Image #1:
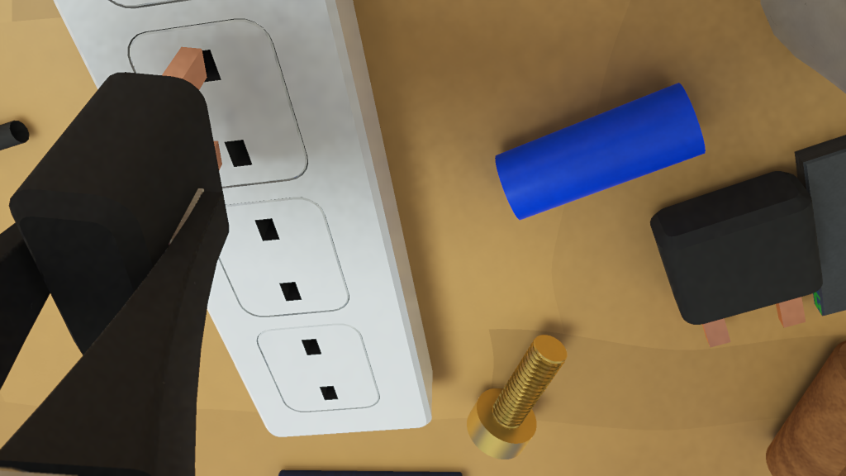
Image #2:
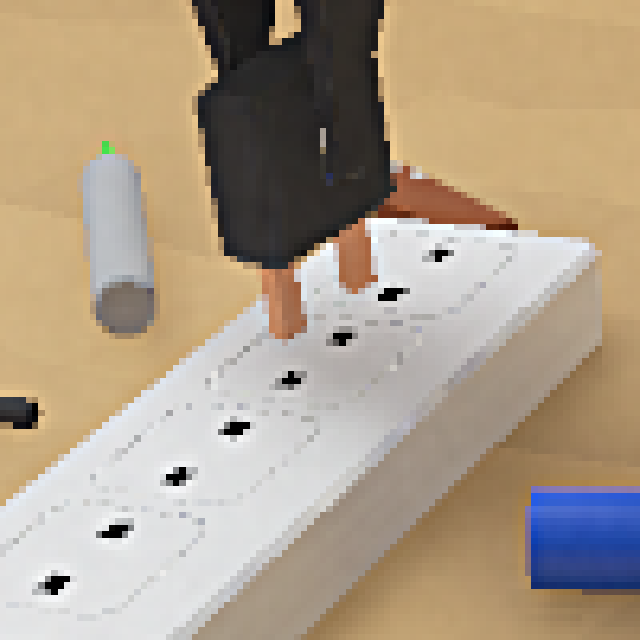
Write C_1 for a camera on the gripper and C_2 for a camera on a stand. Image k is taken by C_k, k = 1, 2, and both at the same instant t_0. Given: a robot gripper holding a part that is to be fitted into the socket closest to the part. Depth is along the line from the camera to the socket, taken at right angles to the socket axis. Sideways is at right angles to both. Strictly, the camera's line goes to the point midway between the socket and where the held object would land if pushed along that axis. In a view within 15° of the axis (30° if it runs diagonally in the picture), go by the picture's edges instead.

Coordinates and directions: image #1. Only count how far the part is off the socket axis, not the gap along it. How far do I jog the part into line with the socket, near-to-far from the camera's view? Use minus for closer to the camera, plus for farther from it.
+3.6 mm

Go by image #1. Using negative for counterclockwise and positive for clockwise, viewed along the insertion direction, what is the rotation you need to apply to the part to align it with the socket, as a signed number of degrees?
-13°

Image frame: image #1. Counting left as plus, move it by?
-3.7 mm

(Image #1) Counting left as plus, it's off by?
3.7 mm

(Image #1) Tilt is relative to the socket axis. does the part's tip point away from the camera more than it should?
no
